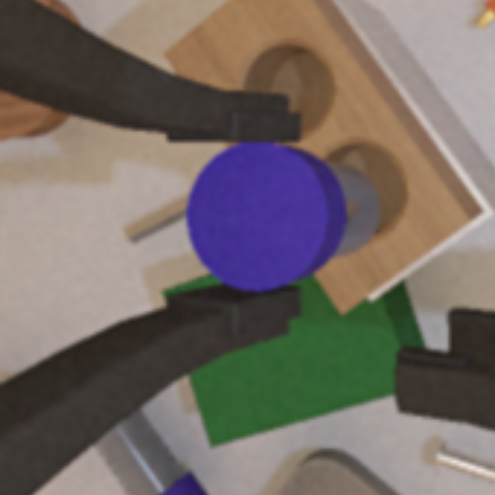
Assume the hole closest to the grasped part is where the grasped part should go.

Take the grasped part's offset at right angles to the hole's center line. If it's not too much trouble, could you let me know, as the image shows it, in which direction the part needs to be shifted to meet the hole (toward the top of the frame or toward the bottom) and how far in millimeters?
Toward the top of the frame, 3.2 mm
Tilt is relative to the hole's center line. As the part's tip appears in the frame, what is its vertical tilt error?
Tip tilted down
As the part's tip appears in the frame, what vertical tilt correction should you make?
Tip tilted up
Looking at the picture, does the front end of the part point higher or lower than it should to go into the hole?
lower
